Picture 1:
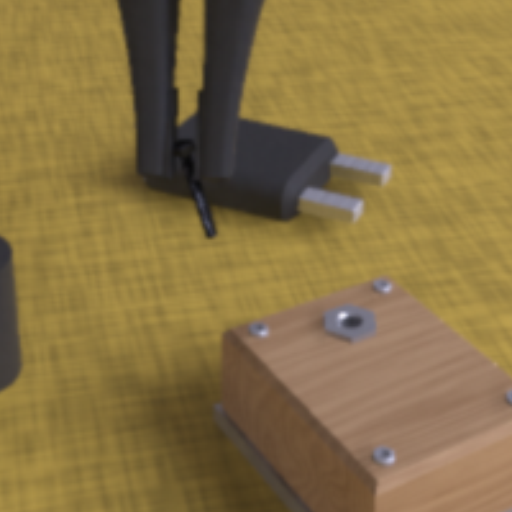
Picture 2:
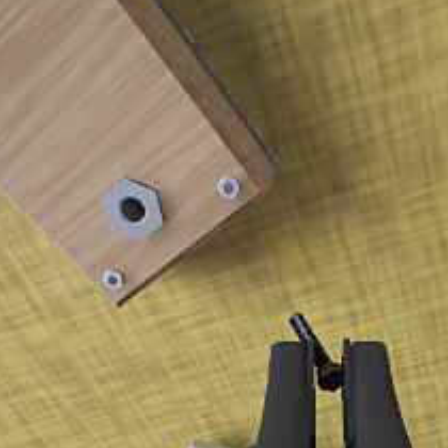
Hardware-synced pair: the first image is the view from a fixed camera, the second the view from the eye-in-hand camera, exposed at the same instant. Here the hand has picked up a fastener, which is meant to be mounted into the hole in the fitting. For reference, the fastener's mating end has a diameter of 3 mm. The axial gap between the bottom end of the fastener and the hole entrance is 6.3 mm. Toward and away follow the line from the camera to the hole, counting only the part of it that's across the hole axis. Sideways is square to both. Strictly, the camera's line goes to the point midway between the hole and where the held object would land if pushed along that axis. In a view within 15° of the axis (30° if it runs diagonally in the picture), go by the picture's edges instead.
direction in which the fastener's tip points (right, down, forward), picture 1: [0.26, 0.88, 0.39]
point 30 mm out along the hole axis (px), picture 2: [79, 272]

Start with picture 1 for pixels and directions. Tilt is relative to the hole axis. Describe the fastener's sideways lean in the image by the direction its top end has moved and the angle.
Left, 16°
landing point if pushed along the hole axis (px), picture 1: [212, 260]
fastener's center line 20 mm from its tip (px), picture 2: [327, 370]
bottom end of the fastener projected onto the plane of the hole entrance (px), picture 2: [296, 304]
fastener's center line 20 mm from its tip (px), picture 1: [185, 156]

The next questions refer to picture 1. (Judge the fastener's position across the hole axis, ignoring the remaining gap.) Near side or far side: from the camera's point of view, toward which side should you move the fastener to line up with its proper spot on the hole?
Near side

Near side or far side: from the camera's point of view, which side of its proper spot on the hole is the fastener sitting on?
Far side
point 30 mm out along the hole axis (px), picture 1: [356, 192]
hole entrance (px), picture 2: [132, 210]
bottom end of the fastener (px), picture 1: [212, 235]
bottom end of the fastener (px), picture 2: [296, 318]
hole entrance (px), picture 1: [350, 320]
